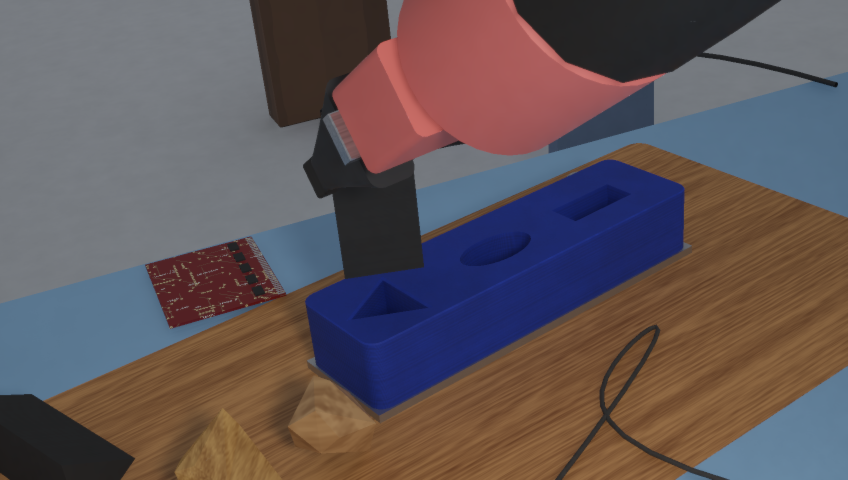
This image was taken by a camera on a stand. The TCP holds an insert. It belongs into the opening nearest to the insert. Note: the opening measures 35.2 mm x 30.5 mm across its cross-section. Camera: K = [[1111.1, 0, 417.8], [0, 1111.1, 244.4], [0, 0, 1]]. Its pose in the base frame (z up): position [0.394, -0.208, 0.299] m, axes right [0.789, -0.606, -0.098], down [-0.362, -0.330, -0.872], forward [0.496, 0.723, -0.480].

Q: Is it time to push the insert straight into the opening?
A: Yes. It's lined up and straight, so push it straight in.
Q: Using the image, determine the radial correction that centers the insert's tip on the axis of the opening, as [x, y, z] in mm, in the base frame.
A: [0.0, 0.0, 0.0]
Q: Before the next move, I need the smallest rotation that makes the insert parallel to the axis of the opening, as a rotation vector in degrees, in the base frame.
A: [0, 0, 0]
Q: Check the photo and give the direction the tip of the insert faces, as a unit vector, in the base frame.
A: [0.00, 0.00, -1.00]
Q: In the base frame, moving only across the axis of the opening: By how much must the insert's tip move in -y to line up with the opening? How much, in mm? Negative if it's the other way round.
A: 0.0
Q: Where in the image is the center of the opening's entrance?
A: (387, 300)
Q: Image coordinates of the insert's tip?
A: (382, 262)
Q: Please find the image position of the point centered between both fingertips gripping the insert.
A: (357, 163)
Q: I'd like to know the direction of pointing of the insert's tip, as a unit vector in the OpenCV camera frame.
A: [0.10, 0.87, 0.48]
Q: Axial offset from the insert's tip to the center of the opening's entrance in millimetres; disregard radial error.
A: 20.1 mm
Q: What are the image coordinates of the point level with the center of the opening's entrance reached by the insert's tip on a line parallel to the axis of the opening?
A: (387, 300)
